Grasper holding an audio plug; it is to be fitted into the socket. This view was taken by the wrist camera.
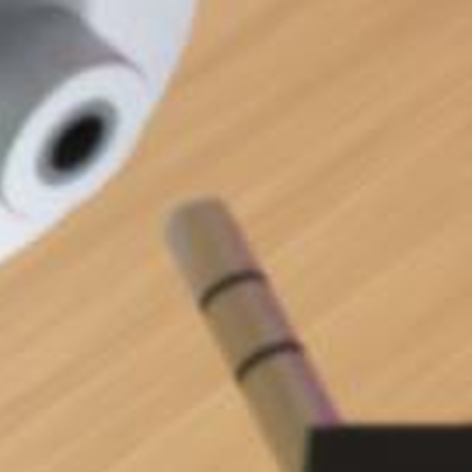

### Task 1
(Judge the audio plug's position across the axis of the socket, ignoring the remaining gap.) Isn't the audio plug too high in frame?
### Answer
Yes
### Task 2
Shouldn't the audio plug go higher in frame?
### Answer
No
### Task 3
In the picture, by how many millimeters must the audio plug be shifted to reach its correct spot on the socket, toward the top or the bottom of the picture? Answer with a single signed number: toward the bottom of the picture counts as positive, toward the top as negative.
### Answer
+2 mm
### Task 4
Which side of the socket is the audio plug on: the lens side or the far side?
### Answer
the lens side
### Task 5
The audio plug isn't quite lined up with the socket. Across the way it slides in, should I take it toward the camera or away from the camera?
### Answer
away
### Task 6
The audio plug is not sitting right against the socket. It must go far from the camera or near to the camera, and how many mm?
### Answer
Far from the camera, by 3 mm.
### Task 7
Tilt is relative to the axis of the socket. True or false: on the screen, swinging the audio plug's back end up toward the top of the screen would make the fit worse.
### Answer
False
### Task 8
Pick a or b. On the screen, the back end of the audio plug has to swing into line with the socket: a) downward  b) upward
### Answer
b
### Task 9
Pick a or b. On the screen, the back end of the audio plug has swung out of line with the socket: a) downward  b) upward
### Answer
a
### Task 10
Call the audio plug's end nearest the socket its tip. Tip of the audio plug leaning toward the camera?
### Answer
No
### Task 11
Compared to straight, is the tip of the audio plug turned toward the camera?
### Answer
No
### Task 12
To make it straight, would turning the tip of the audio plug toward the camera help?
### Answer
Yes
